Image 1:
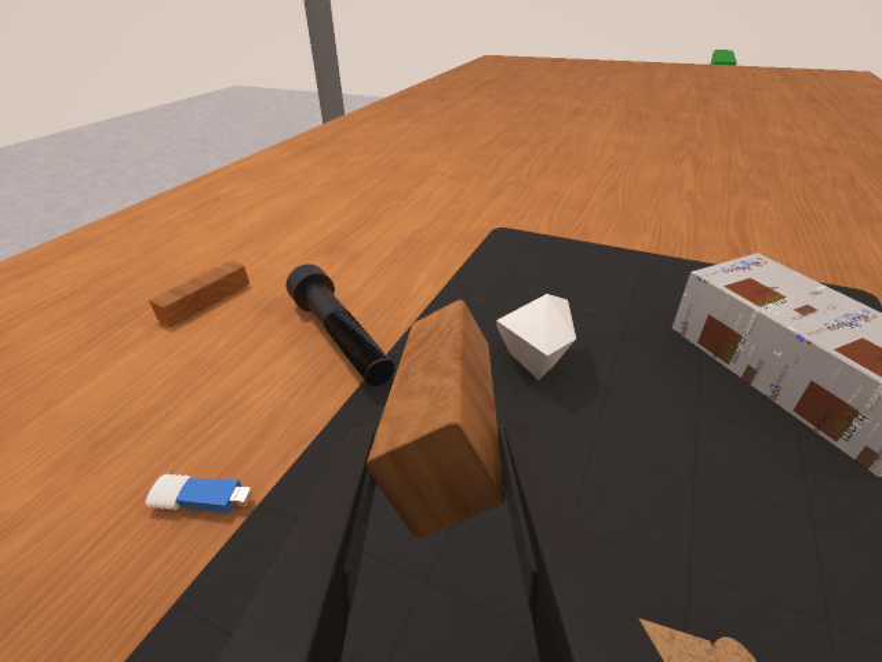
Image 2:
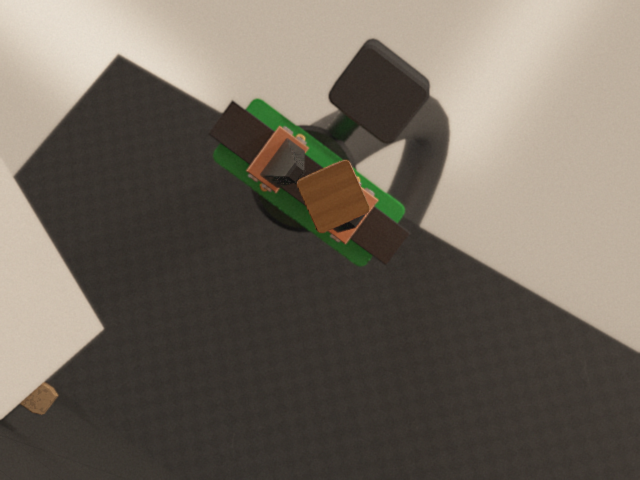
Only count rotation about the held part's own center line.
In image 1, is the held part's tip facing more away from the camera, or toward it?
away

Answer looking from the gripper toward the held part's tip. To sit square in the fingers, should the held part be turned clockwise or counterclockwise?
clockwise

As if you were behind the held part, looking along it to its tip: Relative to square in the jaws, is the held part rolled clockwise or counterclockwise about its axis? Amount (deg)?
counterclockwise, 29.1 degrees
